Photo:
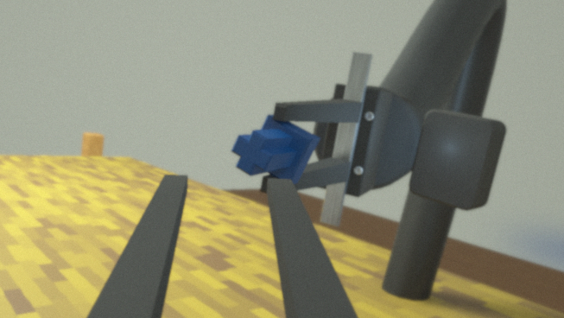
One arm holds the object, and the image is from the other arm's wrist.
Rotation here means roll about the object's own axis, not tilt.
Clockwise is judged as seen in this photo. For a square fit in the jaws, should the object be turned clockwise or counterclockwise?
Counterclockwise
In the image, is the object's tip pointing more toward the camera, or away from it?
Toward
